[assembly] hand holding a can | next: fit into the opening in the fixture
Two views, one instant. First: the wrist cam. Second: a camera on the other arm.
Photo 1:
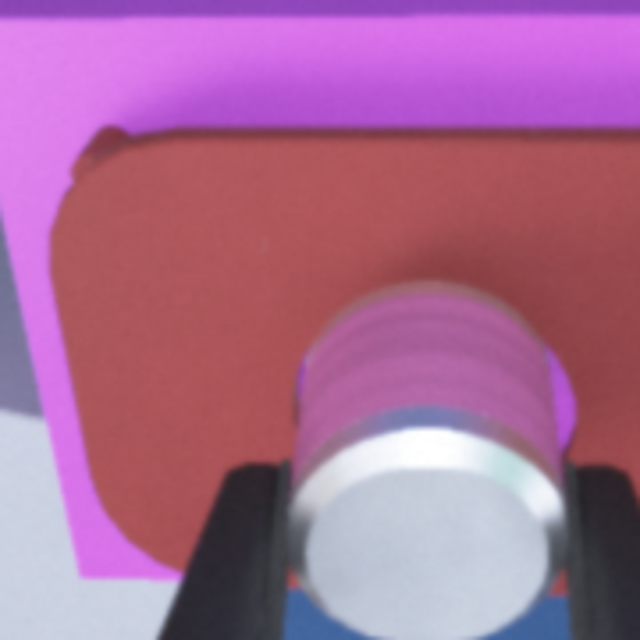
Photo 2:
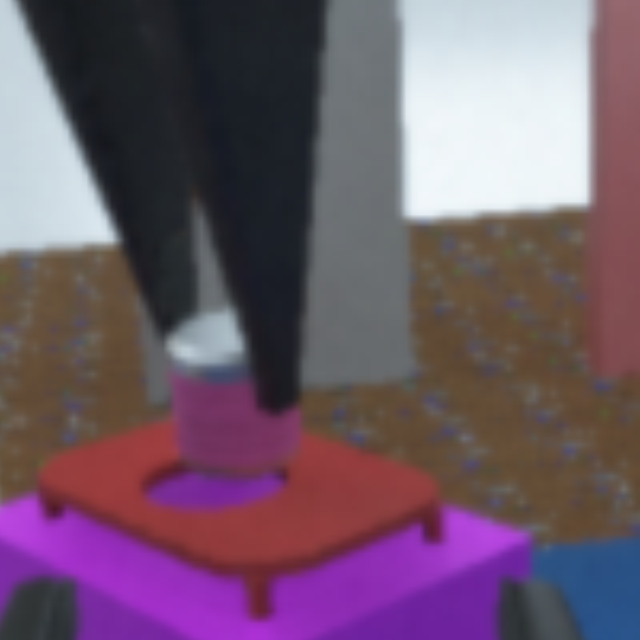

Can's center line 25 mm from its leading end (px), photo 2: x=232, y=347
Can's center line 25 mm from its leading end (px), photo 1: x=427, y=532
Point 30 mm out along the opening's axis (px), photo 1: x=400, y=595
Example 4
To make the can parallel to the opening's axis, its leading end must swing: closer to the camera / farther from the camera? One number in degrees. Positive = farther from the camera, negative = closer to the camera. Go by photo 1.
2
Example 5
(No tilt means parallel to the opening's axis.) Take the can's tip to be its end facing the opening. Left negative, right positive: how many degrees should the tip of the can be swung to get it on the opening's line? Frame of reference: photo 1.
6°
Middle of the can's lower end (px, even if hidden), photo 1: x=428, y=375
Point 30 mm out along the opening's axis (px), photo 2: x=201, y=340
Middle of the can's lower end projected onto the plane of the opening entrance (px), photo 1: x=431, y=361
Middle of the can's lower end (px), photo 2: x=239, y=458
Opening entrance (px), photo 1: x=433, y=417
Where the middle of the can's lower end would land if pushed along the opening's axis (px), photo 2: x=240, y=470
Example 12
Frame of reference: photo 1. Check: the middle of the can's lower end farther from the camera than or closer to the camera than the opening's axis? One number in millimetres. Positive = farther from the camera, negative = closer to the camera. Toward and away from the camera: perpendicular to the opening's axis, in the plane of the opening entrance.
-6.9
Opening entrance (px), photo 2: x=214, y=480
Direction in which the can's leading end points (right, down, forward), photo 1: [-0.02, -0.58, 0.81]
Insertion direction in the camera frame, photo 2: [0.05, 0.92, 0.38]
